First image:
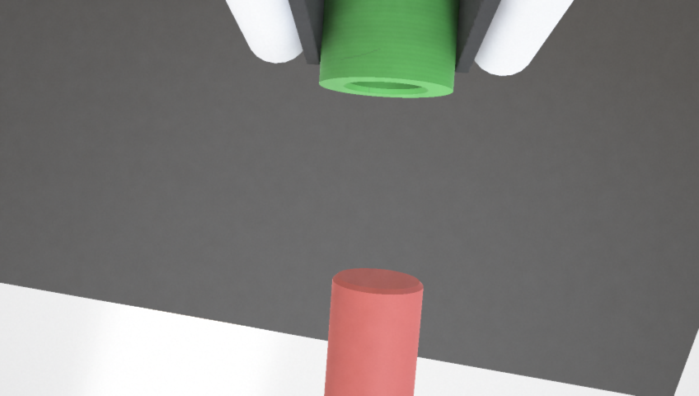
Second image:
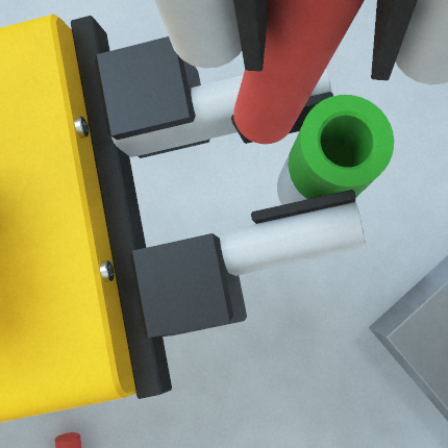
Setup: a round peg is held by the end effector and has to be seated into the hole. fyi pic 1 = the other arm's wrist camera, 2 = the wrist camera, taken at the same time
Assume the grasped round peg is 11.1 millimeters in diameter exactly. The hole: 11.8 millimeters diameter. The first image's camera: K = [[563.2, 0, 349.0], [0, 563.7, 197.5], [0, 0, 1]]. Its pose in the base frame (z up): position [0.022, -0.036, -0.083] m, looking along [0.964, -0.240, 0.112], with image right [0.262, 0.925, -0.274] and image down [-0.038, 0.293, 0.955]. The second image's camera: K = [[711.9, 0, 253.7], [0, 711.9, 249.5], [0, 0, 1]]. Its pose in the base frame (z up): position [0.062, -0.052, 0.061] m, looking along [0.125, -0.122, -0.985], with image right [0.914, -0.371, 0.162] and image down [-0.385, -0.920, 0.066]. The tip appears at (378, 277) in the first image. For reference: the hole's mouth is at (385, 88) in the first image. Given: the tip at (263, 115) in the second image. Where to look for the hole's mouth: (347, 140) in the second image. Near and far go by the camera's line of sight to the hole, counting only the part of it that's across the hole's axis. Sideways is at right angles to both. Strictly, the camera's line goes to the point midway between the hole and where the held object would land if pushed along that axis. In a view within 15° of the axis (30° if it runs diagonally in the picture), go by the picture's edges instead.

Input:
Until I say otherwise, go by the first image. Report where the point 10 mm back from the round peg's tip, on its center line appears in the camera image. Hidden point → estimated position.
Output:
(371, 357)
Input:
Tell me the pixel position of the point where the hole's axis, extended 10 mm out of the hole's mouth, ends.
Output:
(381, 152)
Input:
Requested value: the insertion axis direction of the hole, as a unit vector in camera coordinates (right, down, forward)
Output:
[0.06, -1.00, -0.06]
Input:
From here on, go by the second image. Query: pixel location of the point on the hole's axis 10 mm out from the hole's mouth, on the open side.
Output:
(357, 126)
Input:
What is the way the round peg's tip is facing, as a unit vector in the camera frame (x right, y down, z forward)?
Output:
[-0.12, 0.13, 0.98]
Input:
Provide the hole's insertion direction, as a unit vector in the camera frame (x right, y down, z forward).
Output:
[-0.08, 0.14, 0.99]
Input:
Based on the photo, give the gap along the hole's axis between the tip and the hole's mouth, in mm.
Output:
25.7
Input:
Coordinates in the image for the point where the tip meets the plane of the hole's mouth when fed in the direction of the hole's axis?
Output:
(253, 153)
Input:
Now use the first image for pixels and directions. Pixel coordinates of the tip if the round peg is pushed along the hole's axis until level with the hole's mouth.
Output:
(392, 63)
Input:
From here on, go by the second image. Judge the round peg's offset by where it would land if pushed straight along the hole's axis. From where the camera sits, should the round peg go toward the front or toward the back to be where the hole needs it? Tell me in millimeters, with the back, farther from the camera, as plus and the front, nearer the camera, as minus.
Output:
+12.4 mm
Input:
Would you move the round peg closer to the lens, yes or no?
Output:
No
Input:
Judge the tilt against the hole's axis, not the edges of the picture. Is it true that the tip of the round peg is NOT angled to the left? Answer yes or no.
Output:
no
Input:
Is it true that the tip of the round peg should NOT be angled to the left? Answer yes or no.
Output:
yes
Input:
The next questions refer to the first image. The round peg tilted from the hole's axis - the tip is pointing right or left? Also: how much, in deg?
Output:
0.6 degrees right
